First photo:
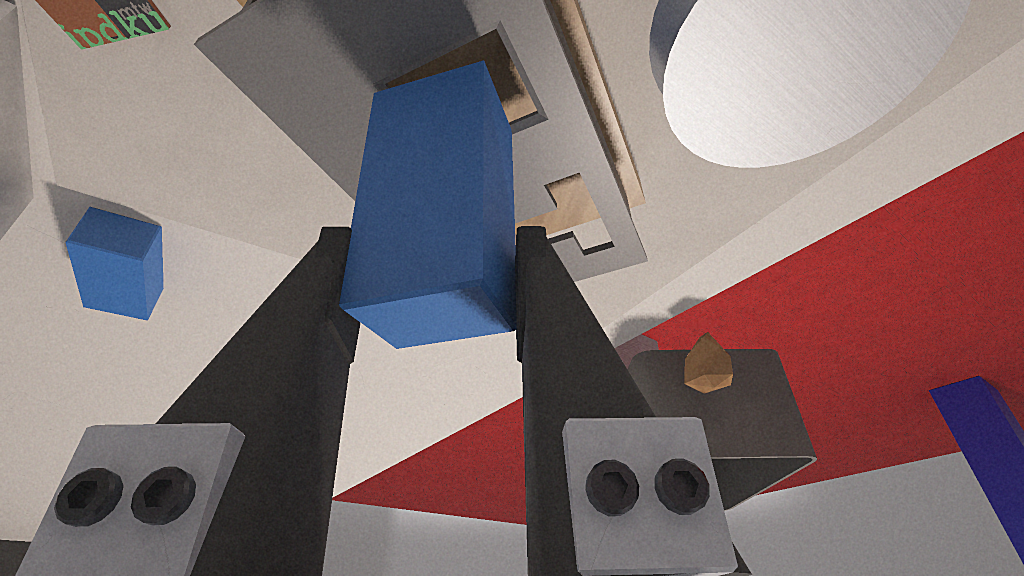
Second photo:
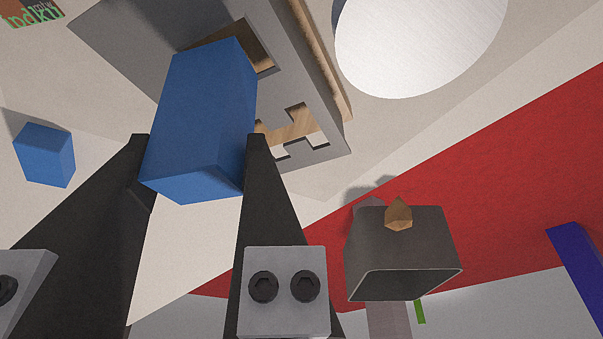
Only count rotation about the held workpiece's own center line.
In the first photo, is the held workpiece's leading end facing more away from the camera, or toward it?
Away
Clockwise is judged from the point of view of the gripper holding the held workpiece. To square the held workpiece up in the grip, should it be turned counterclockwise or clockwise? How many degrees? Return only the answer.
Clockwise, 18.5°
